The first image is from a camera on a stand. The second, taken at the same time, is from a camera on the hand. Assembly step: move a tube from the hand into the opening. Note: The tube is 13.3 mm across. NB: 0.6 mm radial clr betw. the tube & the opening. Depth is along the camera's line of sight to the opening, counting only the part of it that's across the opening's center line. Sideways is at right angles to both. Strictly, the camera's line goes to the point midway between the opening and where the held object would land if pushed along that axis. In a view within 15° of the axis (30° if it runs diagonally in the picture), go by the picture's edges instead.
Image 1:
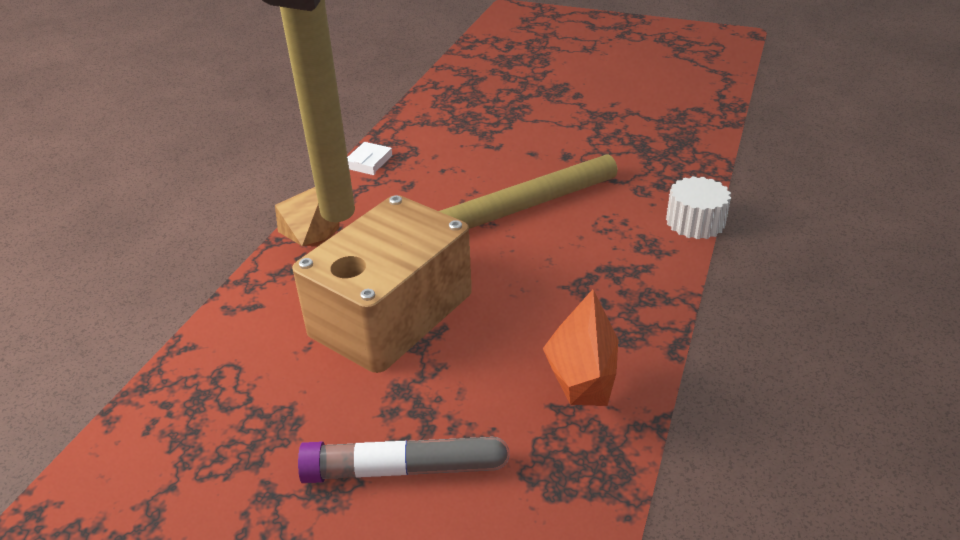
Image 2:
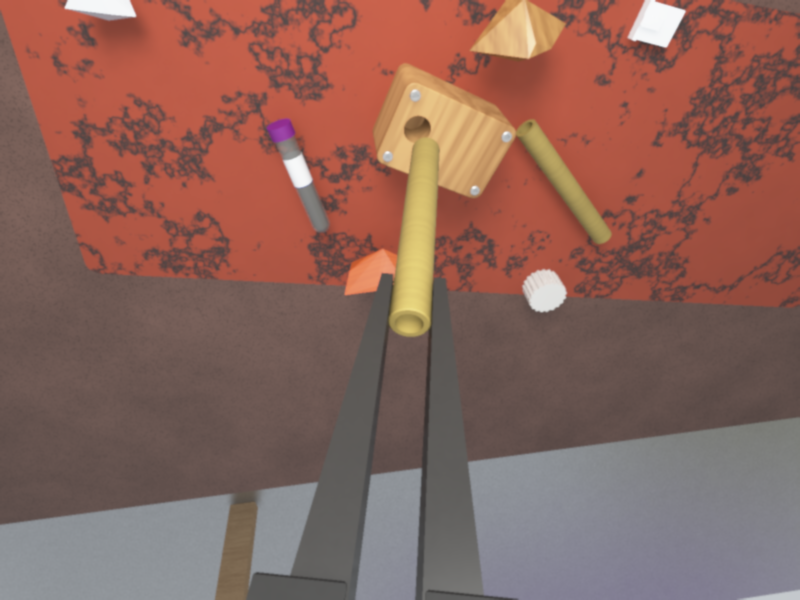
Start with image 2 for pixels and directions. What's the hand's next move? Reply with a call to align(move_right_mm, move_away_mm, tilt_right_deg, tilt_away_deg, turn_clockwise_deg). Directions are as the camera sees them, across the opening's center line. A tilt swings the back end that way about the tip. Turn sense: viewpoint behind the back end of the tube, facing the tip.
align(-0.2, 0.5, 13, 0, 0)

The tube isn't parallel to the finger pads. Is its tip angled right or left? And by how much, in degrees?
0 degrees
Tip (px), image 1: (337, 209)
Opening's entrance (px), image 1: (348, 267)
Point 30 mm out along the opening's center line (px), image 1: (338, 205)
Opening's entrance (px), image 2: (417, 129)
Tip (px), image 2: (425, 150)
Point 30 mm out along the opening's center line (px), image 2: (426, 153)
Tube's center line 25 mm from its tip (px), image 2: (423, 178)
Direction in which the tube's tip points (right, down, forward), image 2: [0.09, -0.71, 0.70]
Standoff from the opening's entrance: 28.3 mm
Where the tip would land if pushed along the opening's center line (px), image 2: (417, 128)
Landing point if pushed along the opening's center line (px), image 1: (347, 266)
